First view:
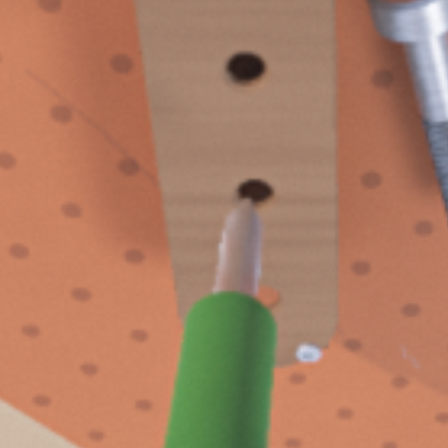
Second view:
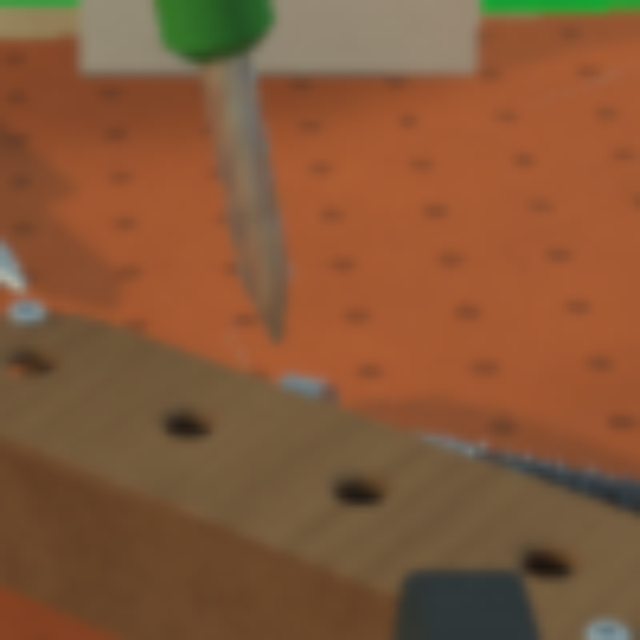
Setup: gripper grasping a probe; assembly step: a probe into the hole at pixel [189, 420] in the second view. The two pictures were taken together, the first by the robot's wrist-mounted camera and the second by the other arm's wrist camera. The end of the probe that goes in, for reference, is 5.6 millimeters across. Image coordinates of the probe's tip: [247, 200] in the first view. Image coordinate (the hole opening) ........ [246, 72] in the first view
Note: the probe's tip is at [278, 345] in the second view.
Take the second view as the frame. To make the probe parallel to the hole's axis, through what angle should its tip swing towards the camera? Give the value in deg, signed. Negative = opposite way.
-7
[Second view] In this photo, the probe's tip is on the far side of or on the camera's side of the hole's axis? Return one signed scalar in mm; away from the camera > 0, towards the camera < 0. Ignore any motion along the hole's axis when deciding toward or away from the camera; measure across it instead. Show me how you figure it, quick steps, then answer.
The second view: tip at [278, 345], hole at [189, 420]
The first view: tip at [247, 200], hole at [246, 72]
Let g be the gap along the axis, d the offset away from the second view's camera, and s the offset to the right in the second view
s ≈ 9.8 mm
In the second view it looks 8.2 mm out along the axis: 0.85 g + 0.52 d - 0.01 s = 8.2
In the first view it looks 18.0 mm out along the axis: 0.59 g - 0.54 d + 0.61 s = 18.0
Solving: g = 14.0 mm, d = -7.0 mm
So: -7.0
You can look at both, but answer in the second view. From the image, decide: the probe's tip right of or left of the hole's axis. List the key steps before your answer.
Tip at [278, 345], hole at [189, 420]
Gap along the axis ≈ 14.0 mm
Pushed straight in, it lands at [275, 454]
Its miss has a component of 86.8 px right
Scale that way ≈ 8.88 px/mm
Offset = 86.8 / 8.88 = 9.8 mm
So: right
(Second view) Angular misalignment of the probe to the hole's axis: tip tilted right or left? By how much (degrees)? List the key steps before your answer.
Tip at [278, 345]
30 mm back along its center line: [228, 83]
If it were straight, that would be at [286, 91]
The difference has a component of 57.4 px left
At about 9.73 px/mm, that's 57.4 / 9.73 = 5.9 mm
Its tail end leans asin(5.9 / 30) = 11° that way, so its tip points right
So: 11° right
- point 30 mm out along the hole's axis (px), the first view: [238, 210]
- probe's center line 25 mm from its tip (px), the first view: [236, 288]
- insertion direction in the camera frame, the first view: [-0.01, -0.80, 0.60]
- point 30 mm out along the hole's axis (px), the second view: [191, 184]
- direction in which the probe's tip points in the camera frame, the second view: [0.24, 0.86, 0.44]
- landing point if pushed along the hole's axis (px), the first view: [250, 139]
